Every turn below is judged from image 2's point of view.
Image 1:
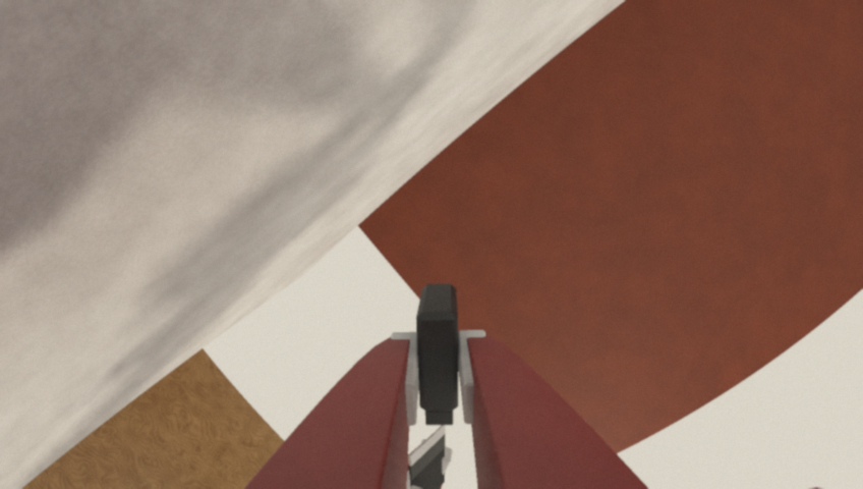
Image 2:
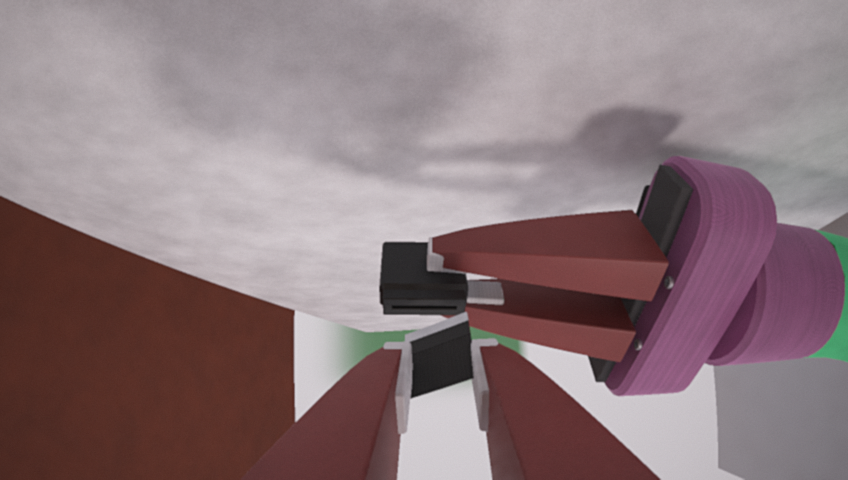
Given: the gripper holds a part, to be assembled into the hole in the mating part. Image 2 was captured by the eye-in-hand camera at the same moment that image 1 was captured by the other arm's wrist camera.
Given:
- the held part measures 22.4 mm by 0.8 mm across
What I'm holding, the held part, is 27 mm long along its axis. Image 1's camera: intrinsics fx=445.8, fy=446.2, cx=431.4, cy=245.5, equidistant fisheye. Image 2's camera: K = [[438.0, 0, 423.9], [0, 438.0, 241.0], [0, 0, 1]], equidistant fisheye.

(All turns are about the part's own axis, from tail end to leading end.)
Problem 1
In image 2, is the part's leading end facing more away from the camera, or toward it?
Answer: away
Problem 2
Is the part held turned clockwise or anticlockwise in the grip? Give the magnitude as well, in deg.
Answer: anticlockwise, 23 degrees
